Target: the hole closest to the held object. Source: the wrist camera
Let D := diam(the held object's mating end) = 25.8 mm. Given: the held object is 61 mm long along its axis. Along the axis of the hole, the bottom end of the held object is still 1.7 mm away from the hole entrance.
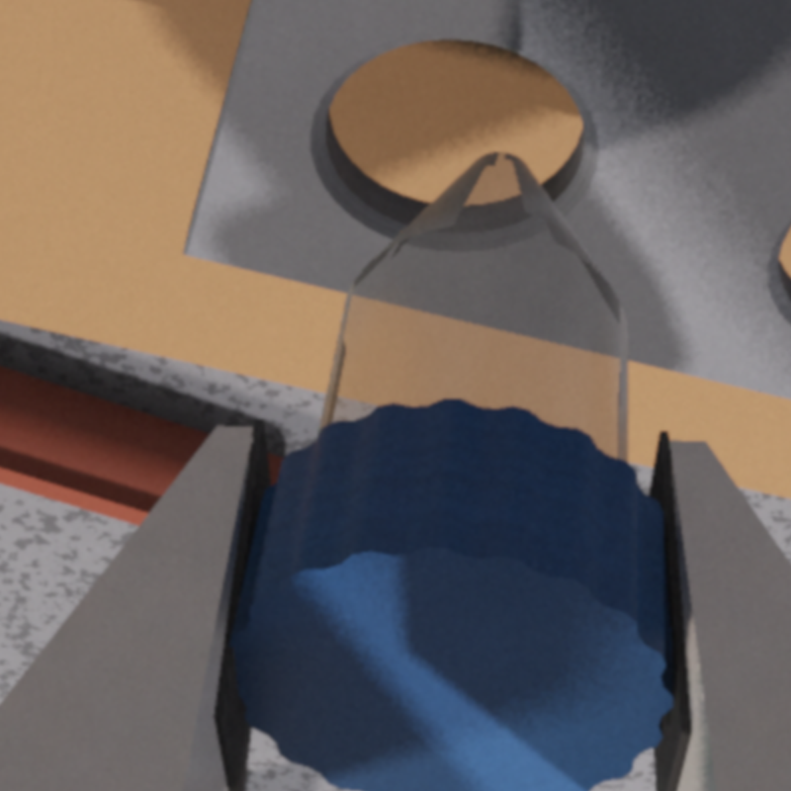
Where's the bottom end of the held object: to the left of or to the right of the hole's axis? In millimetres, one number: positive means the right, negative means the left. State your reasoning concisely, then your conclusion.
Tip at (500, 177), hole at (454, 150)
Gap along the axis ≈ 1.7 mm
Pushed straight in, it lands at (500, 165)
Its miss has a component of 47.2 px to the right
Scale that way ≈ 9.86 px/mm
Offset = 47.2 / 9.86 = 4.8 mm
Final answer: 4.8
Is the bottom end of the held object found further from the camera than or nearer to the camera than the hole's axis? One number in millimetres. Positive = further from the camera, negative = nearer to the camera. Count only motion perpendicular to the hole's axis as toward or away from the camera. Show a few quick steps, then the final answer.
Tip at (500, 177), hole at (454, 150)
Gap along the axis ≈ 1.7 mm
Pushed straight in, it lands at (500, 165)
Its miss has a component of 12.8 px further from the camera
Scale that way ≈ 7.28 px/mm
Offset = 12.8 / 7.28 = 1.8 mm
Final answer: 1.8
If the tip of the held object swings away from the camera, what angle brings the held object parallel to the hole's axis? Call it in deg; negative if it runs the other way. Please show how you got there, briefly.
Tip at (500, 177)
50 mm back along its center line: (459, 573)
If it were straight, that would be at (485, 608)
The difference has a component of 30.6 px nearer to the camera
At about 7.1 px/mm, that's 30.6 / 7.1 = 4.3 mm
Its rear end leans asin(4.3 / 50) = 5° that way, so its tip points further from the camera
Final answer: -5
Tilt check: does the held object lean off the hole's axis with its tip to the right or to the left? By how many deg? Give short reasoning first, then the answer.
Tip at (500, 177)
50 mm back along its center line: (459, 573)
If it were straight, that would be at (485, 608)
The difference has a component of 27.8 px to the left
At about 12.78 px/mm, that's 27.8 / 12.78 = 2.2 mm
Its rear end leans asin(2.2 / 50) = 3° that way, so its tip points to the right
Final answer: right, 3°
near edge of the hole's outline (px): (457, 48)
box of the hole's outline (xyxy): [324, 48, 584, 242]
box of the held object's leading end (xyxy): [468, 152, 531, 202]
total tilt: 6°
